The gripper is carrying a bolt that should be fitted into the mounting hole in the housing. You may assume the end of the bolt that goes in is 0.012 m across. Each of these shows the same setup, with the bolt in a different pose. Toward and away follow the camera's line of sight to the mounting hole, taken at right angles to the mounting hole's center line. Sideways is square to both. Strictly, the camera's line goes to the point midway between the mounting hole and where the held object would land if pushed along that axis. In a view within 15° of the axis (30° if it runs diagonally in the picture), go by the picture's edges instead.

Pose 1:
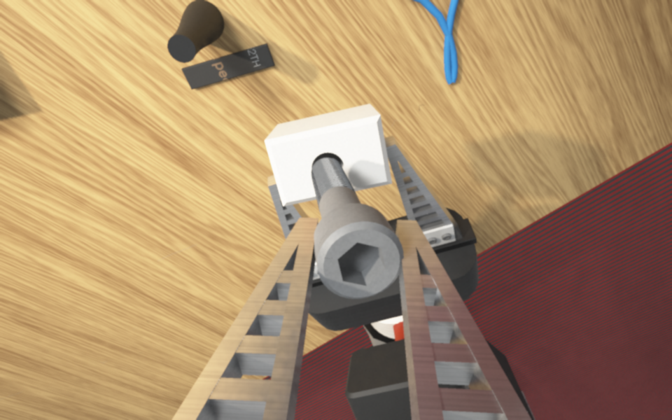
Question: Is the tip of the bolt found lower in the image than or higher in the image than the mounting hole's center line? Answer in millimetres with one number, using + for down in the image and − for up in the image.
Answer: -1.4
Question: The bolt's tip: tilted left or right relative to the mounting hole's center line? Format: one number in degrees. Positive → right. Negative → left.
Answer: -7
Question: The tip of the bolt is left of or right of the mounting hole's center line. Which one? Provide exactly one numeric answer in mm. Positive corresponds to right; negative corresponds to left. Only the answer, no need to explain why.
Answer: -0.4
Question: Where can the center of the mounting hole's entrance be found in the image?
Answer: (328, 168)
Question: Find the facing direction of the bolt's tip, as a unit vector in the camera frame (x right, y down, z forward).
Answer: [-0.13, -0.38, 0.92]

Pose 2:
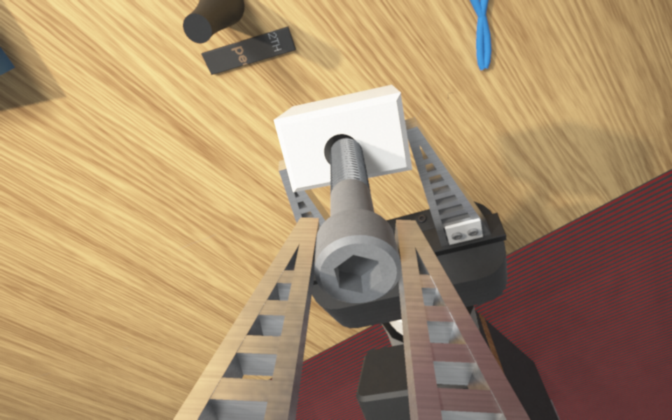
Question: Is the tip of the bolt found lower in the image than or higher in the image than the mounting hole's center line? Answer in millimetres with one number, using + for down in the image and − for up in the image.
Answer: 0.2
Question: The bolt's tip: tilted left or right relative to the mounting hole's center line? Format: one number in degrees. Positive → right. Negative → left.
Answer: -4
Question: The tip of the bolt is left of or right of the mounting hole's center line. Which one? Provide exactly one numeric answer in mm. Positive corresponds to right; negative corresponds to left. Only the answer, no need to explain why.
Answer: 1.7
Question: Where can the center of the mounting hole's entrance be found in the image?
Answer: (341, 151)
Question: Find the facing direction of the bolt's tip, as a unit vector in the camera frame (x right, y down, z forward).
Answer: [-0.01, -0.51, 0.86]

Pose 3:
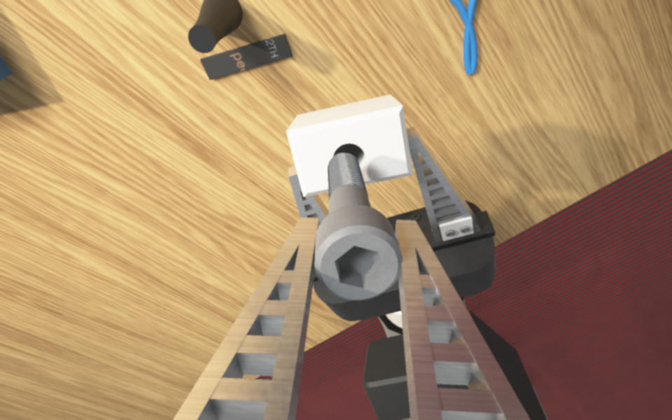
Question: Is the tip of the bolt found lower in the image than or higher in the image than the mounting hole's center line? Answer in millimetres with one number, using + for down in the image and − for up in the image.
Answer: -0.2
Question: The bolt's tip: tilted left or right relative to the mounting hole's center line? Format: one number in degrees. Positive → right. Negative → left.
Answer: -3
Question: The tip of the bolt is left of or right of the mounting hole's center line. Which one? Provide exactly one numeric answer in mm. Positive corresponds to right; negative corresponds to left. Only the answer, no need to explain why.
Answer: -2.3
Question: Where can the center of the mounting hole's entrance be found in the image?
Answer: (349, 159)
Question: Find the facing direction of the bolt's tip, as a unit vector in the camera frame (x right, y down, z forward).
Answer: [-0.03, -0.41, 0.91]

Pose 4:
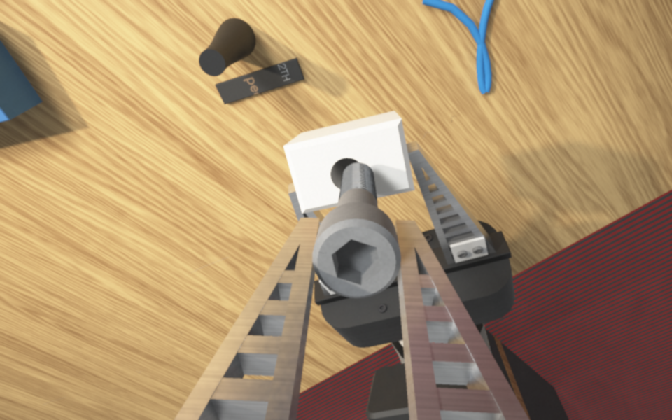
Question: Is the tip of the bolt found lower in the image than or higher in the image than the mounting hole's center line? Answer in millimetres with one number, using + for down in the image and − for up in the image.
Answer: -0.3
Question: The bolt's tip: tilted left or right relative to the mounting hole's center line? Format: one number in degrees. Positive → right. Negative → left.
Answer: -1
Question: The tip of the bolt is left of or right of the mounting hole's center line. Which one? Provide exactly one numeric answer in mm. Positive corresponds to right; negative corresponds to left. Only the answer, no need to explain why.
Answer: 4.3
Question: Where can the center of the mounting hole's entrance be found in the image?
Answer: (347, 174)
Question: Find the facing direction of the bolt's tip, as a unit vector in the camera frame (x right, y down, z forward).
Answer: [0.06, -0.34, 0.94]

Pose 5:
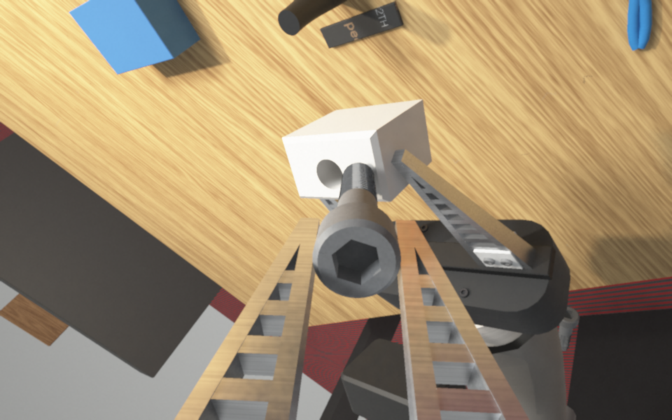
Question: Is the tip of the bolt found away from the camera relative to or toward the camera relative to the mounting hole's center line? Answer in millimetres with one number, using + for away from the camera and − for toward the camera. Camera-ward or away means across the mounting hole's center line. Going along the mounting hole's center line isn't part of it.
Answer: -13.6
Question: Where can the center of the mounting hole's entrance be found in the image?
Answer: (329, 174)
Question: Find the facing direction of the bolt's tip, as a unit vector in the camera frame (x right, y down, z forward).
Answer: [0.06, -0.34, 0.94]

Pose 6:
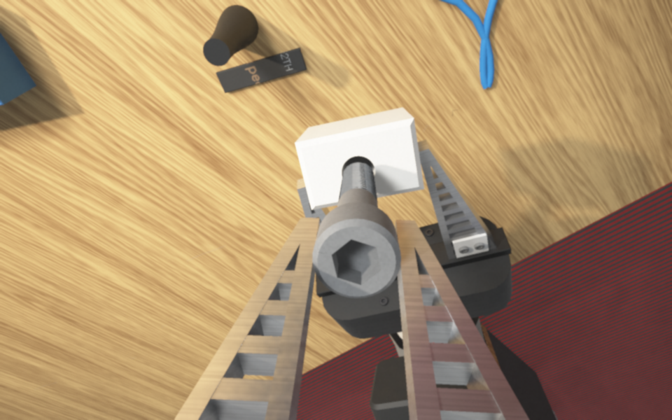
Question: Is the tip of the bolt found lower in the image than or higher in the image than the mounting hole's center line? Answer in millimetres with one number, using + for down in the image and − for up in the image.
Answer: 0.0
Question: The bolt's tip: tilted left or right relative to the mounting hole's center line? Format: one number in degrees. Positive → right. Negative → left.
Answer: 0
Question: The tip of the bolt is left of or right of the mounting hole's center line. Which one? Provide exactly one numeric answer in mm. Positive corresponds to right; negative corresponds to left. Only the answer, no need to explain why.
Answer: 0.0
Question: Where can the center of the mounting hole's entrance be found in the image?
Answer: (358, 172)
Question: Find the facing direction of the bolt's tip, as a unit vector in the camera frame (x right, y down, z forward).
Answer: [0.06, -0.34, 0.94]

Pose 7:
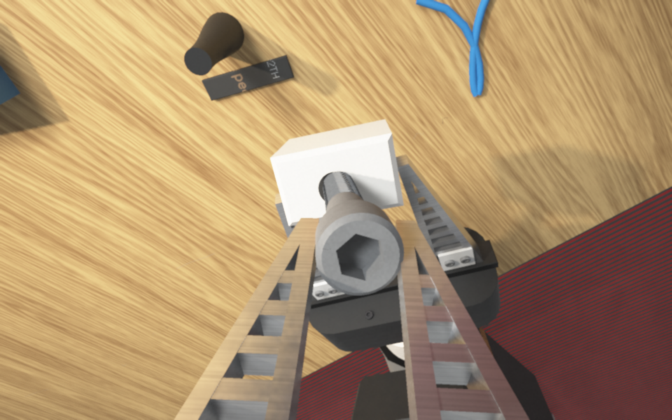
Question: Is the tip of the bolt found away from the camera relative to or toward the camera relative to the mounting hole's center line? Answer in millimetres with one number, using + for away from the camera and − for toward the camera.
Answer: -1.4
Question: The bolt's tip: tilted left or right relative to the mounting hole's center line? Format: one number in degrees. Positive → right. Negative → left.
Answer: -6
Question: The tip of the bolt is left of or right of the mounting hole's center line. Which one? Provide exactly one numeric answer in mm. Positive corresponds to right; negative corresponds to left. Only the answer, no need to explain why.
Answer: 0.9
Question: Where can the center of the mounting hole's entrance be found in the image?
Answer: (335, 188)
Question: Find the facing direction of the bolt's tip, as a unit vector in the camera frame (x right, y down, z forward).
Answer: [-0.06, -0.28, 0.96]

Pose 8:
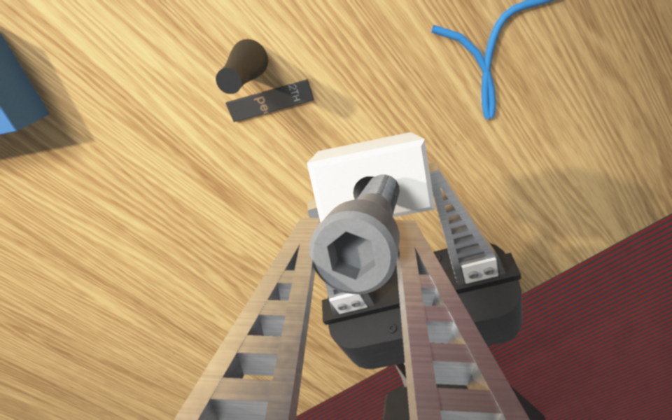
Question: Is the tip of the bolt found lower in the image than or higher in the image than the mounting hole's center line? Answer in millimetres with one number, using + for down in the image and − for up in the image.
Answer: -2.7
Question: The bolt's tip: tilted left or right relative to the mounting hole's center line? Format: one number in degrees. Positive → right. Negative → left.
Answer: 9
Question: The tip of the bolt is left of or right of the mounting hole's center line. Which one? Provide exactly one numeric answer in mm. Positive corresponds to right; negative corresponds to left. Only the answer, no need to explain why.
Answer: 4.8
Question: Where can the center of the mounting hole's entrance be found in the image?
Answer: (369, 192)
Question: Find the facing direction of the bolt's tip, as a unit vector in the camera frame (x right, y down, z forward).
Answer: [0.22, -0.26, 0.94]
